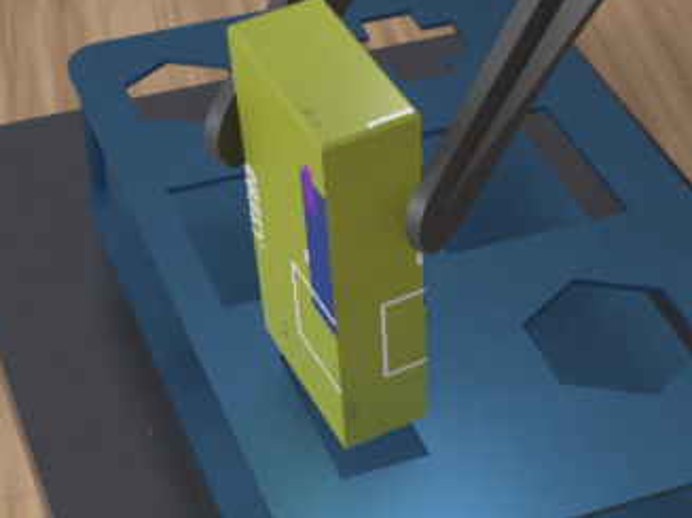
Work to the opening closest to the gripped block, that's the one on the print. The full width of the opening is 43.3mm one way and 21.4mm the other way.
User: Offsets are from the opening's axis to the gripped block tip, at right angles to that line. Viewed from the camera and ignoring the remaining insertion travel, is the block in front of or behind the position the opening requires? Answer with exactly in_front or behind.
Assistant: behind

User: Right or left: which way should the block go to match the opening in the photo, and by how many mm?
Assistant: Right, 1.6 mm

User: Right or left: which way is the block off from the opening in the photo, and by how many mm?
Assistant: Left, 1.6 mm

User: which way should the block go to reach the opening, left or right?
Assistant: right

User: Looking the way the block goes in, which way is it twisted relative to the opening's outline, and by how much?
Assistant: Counterclockwise, 6°

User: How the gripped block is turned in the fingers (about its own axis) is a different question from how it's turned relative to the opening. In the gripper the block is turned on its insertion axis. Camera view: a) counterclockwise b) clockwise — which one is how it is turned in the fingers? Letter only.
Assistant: b

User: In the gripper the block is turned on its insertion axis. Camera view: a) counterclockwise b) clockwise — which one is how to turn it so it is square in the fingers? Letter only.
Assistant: a

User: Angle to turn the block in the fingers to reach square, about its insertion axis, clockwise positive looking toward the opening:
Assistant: -29°

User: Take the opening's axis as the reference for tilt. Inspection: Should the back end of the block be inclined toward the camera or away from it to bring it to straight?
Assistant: The back end should be inclined 5° away from the camera.

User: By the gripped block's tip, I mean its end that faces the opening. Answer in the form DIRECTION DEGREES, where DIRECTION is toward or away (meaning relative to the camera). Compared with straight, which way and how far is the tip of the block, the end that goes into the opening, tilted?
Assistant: away 5

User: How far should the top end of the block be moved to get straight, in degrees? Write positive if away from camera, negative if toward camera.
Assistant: +5°

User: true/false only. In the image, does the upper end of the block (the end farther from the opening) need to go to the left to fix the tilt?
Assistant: false

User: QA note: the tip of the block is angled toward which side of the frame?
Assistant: Right

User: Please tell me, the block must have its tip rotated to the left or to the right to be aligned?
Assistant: To the left.
